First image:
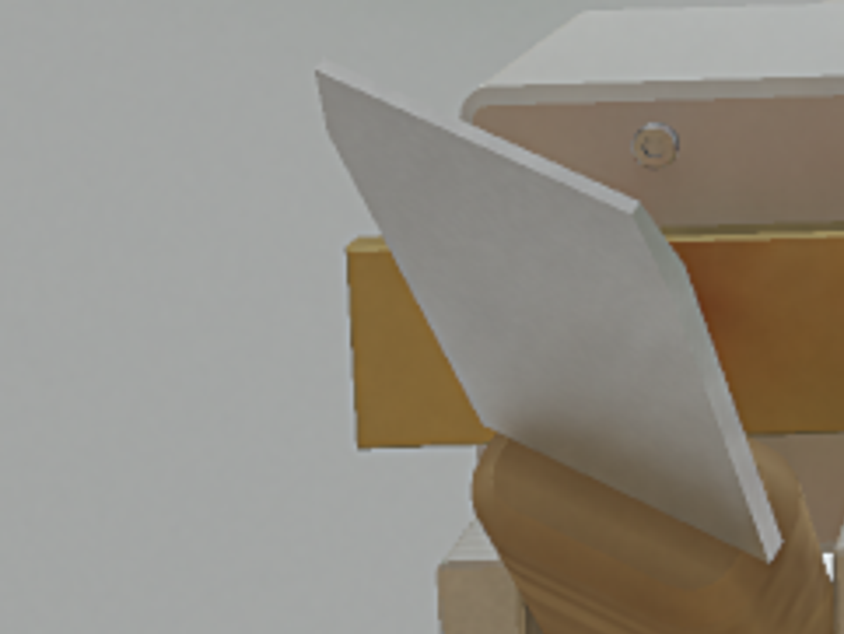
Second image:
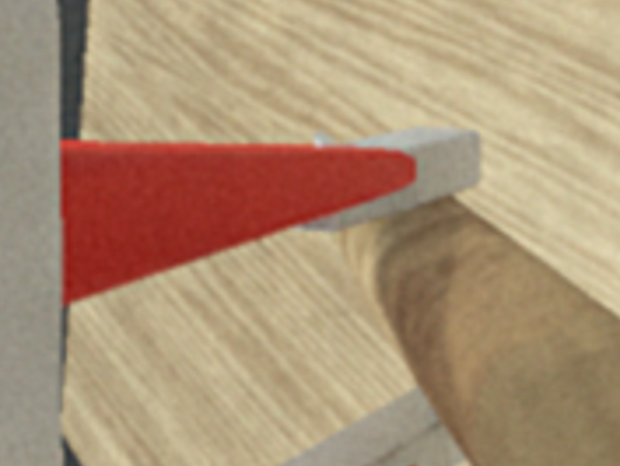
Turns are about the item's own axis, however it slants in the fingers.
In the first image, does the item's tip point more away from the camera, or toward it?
Toward

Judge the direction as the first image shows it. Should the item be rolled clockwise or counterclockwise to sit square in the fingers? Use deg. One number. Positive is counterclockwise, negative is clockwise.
28

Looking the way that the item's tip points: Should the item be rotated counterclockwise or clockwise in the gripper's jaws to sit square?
Clockwise
